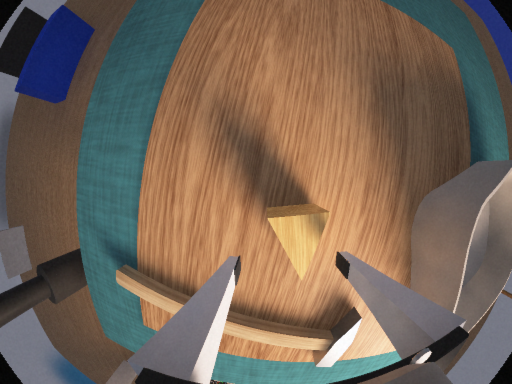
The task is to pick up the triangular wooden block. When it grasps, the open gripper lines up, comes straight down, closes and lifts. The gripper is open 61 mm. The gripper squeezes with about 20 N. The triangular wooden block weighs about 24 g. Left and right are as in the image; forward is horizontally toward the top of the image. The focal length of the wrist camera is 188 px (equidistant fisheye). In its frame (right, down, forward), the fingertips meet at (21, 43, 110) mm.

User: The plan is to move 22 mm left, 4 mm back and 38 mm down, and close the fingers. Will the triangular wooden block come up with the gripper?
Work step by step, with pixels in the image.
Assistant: Open fingertips: (220, 247) and (294, 246)
Their height above the table: 10 mm
Way in: a finger hits the triangular wooden block at (303, 257).
Answer: No

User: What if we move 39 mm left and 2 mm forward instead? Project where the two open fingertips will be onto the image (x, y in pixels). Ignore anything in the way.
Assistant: (182, 255) and (275, 258)

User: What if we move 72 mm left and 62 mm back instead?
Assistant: (159, 316) and (229, 328)

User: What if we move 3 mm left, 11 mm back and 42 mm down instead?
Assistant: (243, 253) and (314, 251)

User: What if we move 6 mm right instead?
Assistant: (250, 262) and (344, 257)
